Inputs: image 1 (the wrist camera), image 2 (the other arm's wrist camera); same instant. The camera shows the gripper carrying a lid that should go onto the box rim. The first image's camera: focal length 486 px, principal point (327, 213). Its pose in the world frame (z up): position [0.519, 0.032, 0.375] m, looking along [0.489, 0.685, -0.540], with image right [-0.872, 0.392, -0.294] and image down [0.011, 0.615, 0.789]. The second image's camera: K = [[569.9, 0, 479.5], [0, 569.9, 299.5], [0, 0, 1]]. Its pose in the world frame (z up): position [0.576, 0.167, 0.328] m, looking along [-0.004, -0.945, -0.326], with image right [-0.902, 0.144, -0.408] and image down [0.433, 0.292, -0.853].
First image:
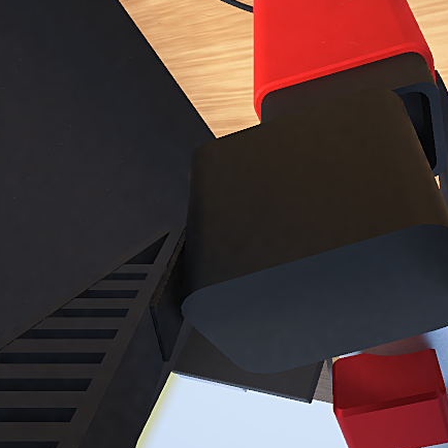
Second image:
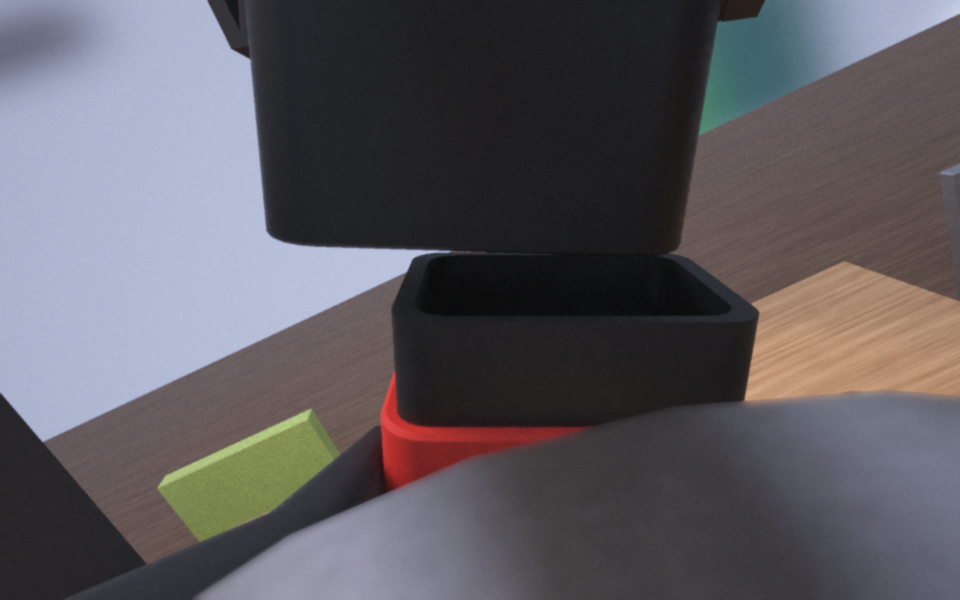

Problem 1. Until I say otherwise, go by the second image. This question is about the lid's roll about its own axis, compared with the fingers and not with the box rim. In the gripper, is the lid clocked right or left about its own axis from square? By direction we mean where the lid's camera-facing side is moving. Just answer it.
Right

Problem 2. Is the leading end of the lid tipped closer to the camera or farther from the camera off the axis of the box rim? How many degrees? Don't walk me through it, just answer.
Farther, 1°

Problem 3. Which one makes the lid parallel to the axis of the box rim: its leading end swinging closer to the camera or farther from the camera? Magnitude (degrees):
Closer, 1°

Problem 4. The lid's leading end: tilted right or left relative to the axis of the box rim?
Left

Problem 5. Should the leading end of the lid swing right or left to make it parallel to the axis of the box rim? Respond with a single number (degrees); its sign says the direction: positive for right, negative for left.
2

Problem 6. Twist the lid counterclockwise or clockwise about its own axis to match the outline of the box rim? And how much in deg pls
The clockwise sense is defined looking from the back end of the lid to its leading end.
Clockwise, 2°

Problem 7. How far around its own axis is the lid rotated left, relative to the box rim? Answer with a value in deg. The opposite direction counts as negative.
-2

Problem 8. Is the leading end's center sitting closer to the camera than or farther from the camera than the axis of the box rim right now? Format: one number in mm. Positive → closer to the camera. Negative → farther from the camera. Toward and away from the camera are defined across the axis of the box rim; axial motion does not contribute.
-3.2

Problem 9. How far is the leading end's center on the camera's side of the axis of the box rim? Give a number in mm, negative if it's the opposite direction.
-3.2

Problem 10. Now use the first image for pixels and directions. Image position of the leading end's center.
(311, 174)

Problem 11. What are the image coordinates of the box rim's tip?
(358, 152)

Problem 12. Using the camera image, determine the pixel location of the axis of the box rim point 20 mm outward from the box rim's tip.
(373, 218)

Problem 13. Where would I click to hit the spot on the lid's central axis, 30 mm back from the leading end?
(332, 293)

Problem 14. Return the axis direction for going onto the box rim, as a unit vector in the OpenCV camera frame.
[-0.10, -0.73, 0.67]

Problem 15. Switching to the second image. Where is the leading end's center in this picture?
(474, 216)

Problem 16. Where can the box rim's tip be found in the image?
(561, 280)

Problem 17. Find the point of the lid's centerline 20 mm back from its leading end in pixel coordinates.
(480, 40)

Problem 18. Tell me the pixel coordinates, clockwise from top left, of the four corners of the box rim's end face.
(415, 252), (681, 252), (775, 321), (385, 321)

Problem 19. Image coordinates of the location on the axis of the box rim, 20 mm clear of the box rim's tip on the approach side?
(569, 107)

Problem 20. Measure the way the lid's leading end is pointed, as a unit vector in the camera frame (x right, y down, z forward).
[-0.04, 0.94, 0.35]

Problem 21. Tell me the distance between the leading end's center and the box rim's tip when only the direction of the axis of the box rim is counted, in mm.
7.2 mm

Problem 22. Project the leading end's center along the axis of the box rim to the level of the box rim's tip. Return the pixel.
(474, 271)

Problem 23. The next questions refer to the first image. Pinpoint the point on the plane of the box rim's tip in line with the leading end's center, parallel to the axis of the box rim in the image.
(308, 152)

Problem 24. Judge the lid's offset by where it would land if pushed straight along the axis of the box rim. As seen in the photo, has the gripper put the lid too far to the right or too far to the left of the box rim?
It has put it too far to the left.
